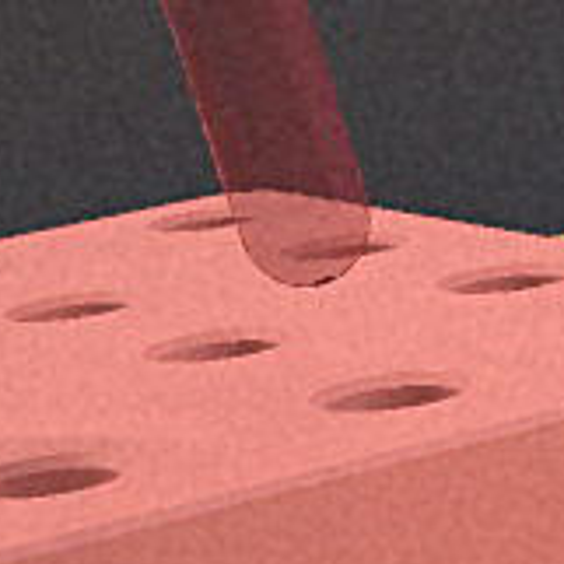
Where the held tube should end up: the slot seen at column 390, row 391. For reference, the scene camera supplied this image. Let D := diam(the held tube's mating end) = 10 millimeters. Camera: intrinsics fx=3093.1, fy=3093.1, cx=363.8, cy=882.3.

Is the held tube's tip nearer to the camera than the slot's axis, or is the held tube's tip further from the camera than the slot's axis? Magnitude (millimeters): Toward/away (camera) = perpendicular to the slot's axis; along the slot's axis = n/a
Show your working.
Tip at [323, 281], slot at [390, 391]
Gap along the axis ≈ 12.2 mm
Pushed straight in, it lands at [342, 439]
Its miss has a component of 42.2 px nearer to the camera
Scale that way ≈ 2.86 px/mm
Offset = 42.2 / 2.86 = 14.8 mm
=> Nearer, 14.8 mm
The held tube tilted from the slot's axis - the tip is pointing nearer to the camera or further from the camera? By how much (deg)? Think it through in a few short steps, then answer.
If it were straight, the held tube would be seen about 79° from end-on
It's seen about 76° from end-on
Its upper end leans 79 - 76 = 3° nearer to the camera, so its tip points further from the camera
=> Further, 3 deg
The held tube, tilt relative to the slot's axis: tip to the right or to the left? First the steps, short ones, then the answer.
Tip at [323, 281]
20 mm back along its center line: [241, 23]
If it were straight, that would be at [290, 10]
The difference has a component of 50.4 px to the left
At about 13.66 px/mm, that's 50.4 / 13.66 = 3.7 mm
Its upper end leans asin(3.7 / 20) = 11° that way, so its tip points to the right
=> Right
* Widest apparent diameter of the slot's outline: 141 px
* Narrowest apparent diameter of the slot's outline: 31 px
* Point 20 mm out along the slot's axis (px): [361, 143]
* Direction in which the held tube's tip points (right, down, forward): [0.30, 0.86, 0.41]
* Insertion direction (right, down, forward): [0.12, 0.92, 0.37]
